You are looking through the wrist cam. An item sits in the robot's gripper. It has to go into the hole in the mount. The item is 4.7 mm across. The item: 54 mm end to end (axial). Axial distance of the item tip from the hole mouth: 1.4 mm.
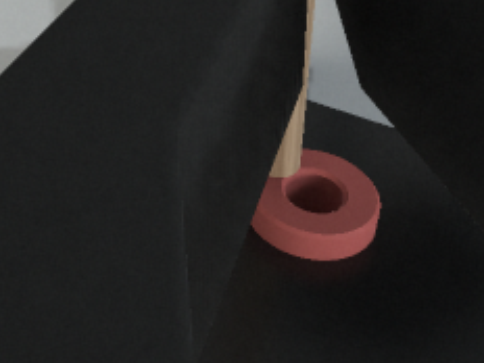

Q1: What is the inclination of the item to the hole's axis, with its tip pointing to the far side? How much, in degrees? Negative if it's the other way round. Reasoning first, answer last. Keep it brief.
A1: Tip at (278, 162)
10 mm back along its center line: (283, 90)
If it were straight, that would be at (291, 87)
The difference has a component of 4.7 px to the near side
At about 5.71 px/mm, that's 4.7 / 5.71 = 0.8 mm
Its rear end leans asin(0.8 / 10) = 5° that way, so its tip points to the far side
Answer: 5
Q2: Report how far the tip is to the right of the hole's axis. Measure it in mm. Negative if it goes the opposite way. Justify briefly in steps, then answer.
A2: Tip at (278, 162), hole at (314, 190)
Gap along the axis ≈ 1.4 mm
Pushed straight in, it lands at (276, 172)
Its miss has a component of 41.3 px left
Scale that way ≈ 9.45 px/mm
Offset = 41.3 / 9.45 = 4.4 mm
Answer: -4.4
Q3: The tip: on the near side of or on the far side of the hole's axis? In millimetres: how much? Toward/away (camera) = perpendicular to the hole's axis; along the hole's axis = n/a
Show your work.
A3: Tip at (278, 162), hole at (314, 190)
Gap along the axis ≈ 1.4 mm
Pushed straight in, it lands at (276, 172)
Its miss has a component of 9.2 px to the far side
Scale that way ≈ 6.04 px/mm
Offset = 9.2 / 6.04 = 1.5 mm
Answer: 1.5 mm to the far side
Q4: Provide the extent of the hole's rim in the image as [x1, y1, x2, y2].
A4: [285, 170, 344, 210]
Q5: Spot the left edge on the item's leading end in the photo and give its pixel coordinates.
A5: (256, 158)
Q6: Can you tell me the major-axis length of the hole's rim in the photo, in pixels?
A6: 60
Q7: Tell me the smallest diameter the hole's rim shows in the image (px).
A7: 38
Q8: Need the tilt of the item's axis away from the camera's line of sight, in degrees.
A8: 47
